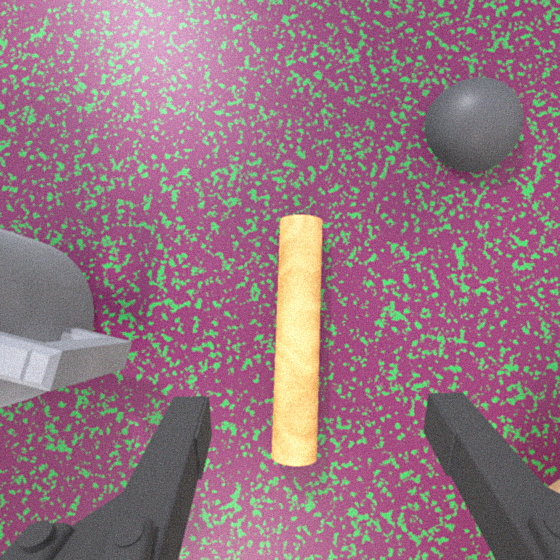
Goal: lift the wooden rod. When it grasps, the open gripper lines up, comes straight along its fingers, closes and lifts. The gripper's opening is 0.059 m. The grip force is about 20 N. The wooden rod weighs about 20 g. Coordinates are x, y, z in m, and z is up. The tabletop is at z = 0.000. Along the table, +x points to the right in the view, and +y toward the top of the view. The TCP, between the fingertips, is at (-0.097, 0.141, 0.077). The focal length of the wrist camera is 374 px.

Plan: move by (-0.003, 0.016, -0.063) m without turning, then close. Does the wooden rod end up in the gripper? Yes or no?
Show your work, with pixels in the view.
Open fingertips: (231, 342) and (363, 340)
Their height above the table: 0.014 m
Way in: clear.
The fingers overlap it by 0.009 m from their tips.
Width at the pads: 0.019 m
Once gripped, the pads press on it about 15° from head-on.
Weight: about 20 g
Center of mass: (297, 335)
The pads can hold that.
Answer: Yes

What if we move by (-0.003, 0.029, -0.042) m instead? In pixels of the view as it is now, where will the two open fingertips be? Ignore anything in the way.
(223, 313) and (372, 311)

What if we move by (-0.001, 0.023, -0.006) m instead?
(214, 331) and (412, 328)

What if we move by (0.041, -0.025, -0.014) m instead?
(351, 487) and (544, 484)

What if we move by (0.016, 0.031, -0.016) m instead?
(271, 305) and (451, 302)

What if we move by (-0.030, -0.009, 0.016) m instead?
(64, 475) and (322, 472)

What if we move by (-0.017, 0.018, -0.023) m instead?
(173, 344) and (346, 341)

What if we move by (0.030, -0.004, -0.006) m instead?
(319, 424) and (524, 421)
